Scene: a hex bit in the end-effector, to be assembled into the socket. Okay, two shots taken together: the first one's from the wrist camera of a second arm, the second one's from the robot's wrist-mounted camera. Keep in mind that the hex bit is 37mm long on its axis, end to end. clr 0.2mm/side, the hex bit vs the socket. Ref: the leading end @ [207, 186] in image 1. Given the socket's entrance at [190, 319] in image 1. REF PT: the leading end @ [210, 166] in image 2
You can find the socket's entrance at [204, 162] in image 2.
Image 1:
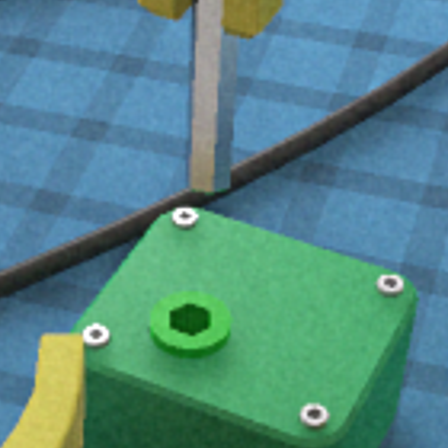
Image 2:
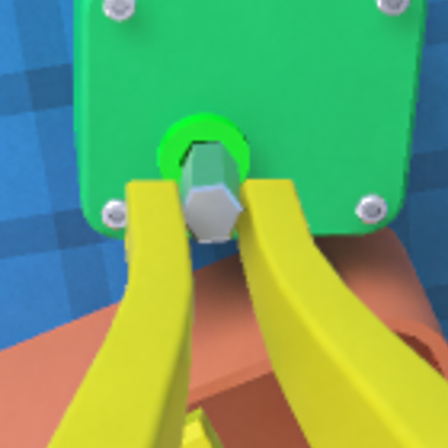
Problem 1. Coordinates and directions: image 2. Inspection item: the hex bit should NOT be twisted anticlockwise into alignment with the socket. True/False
True
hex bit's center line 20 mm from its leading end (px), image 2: [210, 190]
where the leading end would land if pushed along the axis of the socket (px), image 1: [204, 281]
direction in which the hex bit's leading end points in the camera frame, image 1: [-0.01, 0.86, 0.51]
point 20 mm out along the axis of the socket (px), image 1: [192, 227]
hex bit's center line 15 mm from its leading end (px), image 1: [211, 94]

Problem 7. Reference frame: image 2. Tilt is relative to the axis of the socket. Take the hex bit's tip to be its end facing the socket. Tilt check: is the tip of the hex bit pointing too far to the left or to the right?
right
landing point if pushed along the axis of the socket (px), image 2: [194, 105]

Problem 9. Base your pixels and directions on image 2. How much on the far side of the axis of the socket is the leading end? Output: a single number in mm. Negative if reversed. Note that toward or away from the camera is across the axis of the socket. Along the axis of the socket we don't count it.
-9.4

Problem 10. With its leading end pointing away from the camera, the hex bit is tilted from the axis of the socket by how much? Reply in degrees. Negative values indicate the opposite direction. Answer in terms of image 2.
18

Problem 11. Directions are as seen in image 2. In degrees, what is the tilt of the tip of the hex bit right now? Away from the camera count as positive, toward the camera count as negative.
+18°
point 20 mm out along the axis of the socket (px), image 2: [220, 223]
